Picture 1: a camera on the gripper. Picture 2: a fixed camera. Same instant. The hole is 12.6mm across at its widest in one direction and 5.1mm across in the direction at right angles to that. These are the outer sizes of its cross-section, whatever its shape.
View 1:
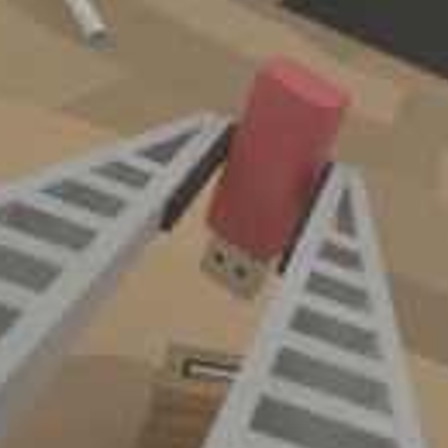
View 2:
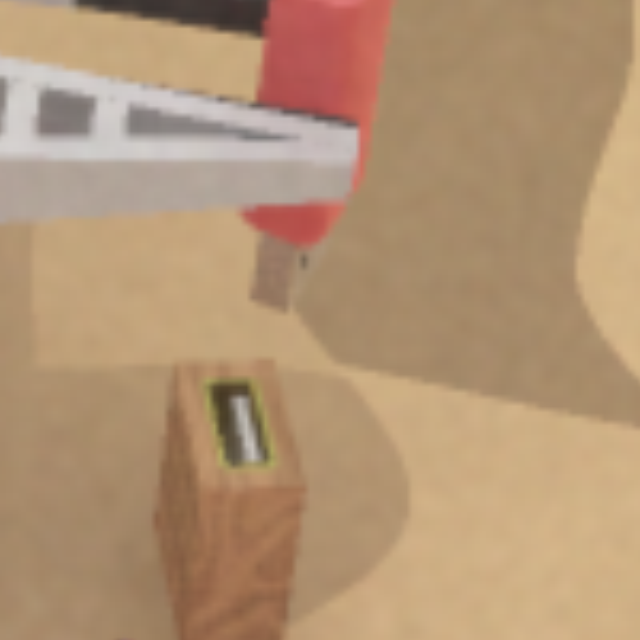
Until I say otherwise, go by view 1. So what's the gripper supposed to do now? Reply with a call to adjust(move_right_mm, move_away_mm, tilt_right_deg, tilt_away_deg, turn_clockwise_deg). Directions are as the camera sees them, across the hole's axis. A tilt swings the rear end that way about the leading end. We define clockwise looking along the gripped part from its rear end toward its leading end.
adjust(4.1, -3.7, 0, -1, -34)

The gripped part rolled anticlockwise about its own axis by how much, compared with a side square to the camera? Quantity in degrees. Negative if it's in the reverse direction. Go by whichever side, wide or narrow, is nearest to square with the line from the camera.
-25

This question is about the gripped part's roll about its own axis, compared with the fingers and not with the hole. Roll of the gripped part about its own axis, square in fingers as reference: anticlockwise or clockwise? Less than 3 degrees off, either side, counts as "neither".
clockwise

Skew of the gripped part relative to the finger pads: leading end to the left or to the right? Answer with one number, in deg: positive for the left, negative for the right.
0
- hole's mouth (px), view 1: [215, 372]
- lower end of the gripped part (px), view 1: [228, 282]
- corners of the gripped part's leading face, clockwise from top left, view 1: [196, 271], [212, 261], [259, 294], [245, 304]
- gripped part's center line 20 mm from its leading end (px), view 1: [259, 201]
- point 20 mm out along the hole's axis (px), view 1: [244, 299]
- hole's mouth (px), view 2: [238, 423]
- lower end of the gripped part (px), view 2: [288, 275]
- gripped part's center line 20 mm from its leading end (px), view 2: [309, 141]
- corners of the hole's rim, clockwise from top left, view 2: [206, 382], [251, 381], [271, 464], [226, 466]
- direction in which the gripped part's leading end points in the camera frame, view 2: [-0.04, 0.84, 0.54]
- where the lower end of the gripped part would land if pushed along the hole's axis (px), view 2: [271, 399]
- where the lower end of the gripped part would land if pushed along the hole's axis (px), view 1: [200, 353]
